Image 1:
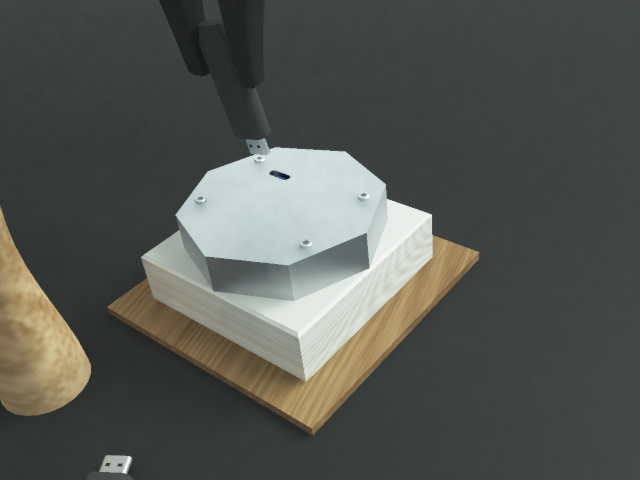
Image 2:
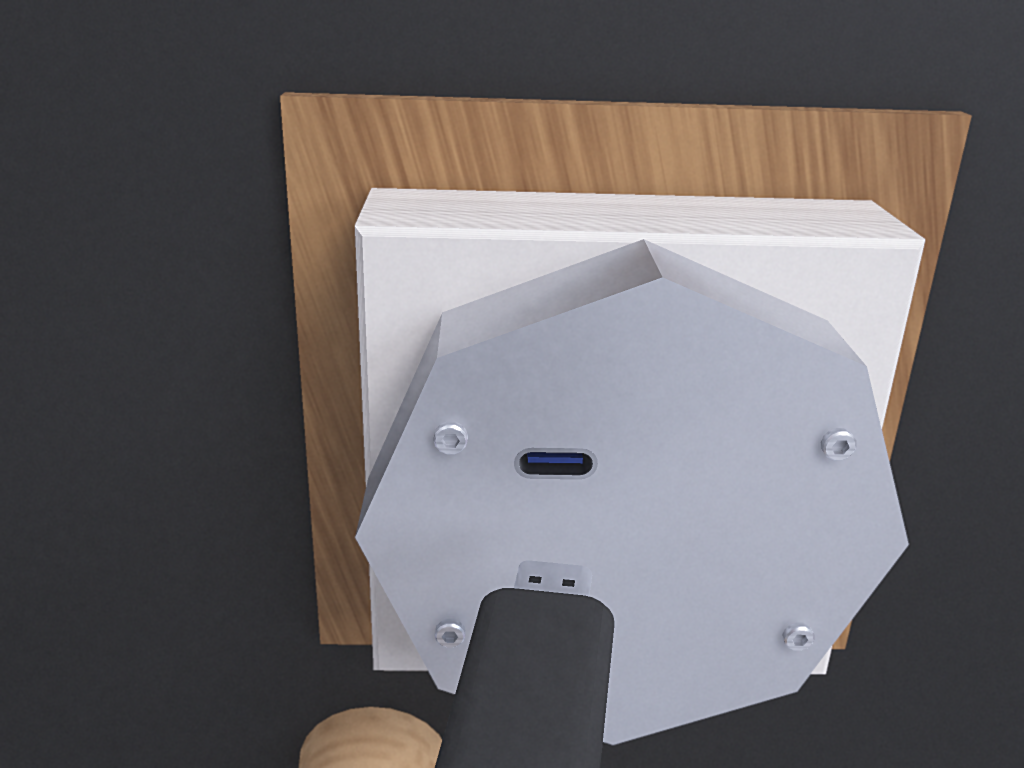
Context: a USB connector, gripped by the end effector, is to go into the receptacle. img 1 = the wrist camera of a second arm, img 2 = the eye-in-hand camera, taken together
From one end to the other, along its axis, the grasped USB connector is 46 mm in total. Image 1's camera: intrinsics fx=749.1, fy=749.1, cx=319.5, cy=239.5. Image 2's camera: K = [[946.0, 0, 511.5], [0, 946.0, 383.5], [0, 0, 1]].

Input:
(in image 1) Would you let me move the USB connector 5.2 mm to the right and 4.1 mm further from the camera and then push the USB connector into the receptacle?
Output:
Not yet. Swing the USB connector's back end 10° to the right and 5° nearer to the camera, pivoting on its tip. Turn it 2° clockwise, as seen from its back end. Then make that move, and slide it straight in.
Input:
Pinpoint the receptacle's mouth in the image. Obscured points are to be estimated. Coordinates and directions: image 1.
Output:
[279, 175]
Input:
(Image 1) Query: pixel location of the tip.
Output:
[260, 153]
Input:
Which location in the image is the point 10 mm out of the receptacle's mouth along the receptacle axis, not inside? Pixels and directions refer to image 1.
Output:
[275, 150]
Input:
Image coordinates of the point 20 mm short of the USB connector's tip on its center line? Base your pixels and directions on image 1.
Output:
[239, 98]
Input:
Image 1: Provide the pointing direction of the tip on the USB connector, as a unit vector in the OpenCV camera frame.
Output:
[0.28, 0.80, 0.53]
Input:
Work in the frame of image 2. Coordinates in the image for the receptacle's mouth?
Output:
[555, 463]
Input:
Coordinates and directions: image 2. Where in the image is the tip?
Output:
[555, 570]
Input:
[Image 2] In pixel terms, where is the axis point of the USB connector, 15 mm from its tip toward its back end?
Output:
[536, 669]
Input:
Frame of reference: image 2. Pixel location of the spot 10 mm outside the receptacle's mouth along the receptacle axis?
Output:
[561, 509]
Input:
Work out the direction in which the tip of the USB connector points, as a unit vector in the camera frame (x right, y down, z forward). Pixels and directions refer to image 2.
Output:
[0.16, -0.49, 0.86]
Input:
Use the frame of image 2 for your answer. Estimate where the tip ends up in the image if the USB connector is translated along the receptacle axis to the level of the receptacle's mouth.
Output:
[549, 509]
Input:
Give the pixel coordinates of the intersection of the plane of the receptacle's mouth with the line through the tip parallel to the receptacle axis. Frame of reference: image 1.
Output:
[265, 183]
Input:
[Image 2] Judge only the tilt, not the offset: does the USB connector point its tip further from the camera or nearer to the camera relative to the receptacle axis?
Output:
nearer
